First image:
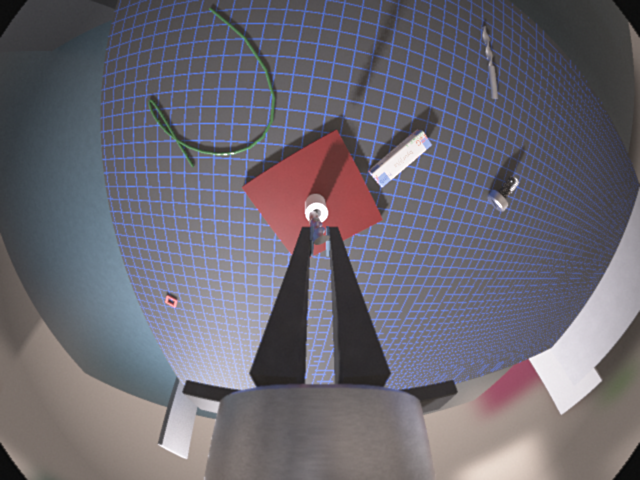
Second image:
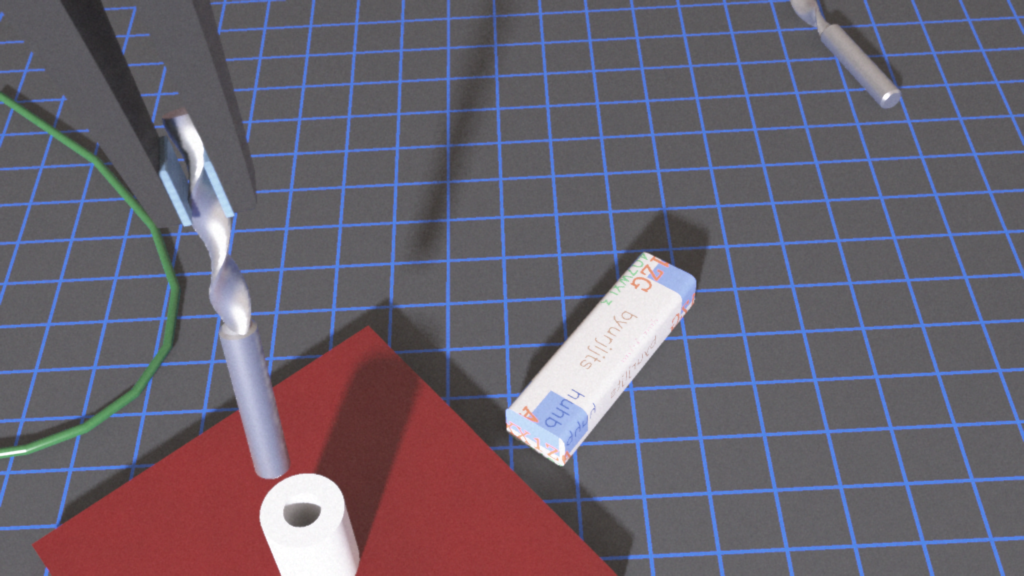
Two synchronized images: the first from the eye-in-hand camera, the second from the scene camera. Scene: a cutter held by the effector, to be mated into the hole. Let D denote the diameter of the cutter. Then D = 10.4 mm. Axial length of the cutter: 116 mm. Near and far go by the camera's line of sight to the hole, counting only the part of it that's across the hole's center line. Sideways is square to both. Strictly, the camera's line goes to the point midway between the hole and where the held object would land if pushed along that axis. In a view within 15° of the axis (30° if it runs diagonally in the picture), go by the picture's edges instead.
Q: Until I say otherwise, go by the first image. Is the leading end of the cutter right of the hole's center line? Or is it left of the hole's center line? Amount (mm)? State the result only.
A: 4 mm left
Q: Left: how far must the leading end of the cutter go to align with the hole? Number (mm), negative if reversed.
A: -4
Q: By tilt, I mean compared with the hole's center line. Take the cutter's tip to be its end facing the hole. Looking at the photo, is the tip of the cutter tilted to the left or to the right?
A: To the left.
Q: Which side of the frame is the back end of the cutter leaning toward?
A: Right
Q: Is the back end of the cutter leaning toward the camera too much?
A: Yes
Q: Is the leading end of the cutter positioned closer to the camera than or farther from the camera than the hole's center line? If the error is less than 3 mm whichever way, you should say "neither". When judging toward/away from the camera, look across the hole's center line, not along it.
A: closer
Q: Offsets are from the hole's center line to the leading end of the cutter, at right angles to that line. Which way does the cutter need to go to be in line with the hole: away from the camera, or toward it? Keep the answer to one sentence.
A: It needs to go away from the camera.
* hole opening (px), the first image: (316, 213)
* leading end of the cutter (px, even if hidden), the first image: (312, 215)
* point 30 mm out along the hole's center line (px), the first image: (318, 224)
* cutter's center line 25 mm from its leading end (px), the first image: (314, 218)
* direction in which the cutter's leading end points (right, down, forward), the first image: [-0.07, -0.23, 0.97]
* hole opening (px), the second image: (302, 510)
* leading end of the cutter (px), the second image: (273, 468)
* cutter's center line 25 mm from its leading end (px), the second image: (257, 403)
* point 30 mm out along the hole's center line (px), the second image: (283, 457)
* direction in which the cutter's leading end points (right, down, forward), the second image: [0.08, 0.83, 0.56]
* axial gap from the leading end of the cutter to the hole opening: 18 mm
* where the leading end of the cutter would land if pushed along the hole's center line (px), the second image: (284, 499)
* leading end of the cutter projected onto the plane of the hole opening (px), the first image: (312, 209)
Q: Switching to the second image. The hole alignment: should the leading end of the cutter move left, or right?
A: right
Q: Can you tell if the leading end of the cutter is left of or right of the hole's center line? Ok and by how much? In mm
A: 4 mm left
